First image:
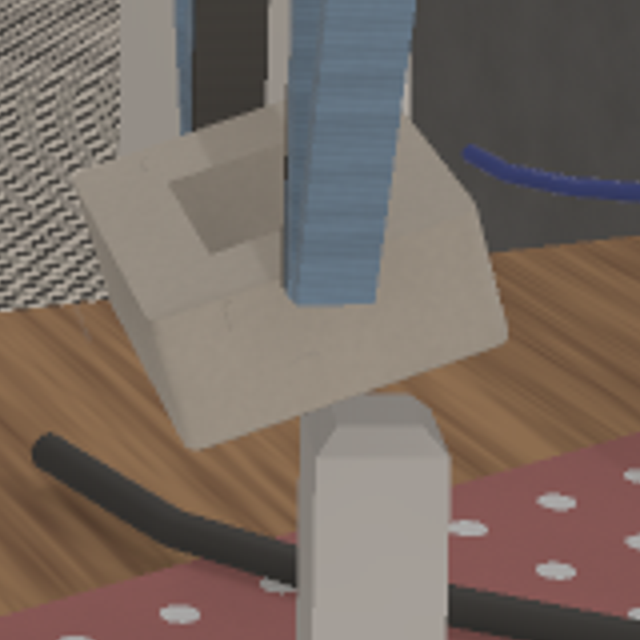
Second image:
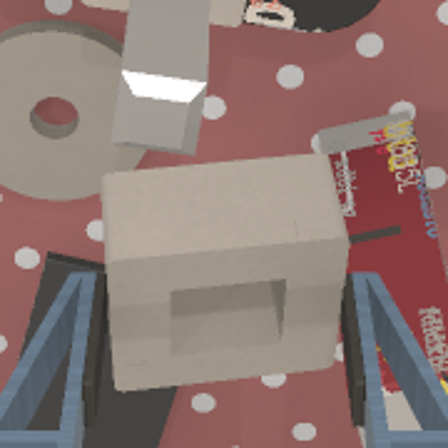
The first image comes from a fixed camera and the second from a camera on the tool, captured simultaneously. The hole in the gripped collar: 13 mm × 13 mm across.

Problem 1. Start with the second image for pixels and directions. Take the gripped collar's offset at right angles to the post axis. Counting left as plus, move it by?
7.5 mm
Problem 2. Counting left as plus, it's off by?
-7.5 mm
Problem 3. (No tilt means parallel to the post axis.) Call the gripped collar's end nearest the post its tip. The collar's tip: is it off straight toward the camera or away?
Toward, by 17°.
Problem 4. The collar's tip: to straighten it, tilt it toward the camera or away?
Away, by 17°.
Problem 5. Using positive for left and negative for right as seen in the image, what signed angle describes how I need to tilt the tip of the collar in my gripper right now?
-9°
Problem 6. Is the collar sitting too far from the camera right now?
Yes
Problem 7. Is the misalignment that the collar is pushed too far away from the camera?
Yes
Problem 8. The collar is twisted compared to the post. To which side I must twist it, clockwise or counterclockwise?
Clockwise
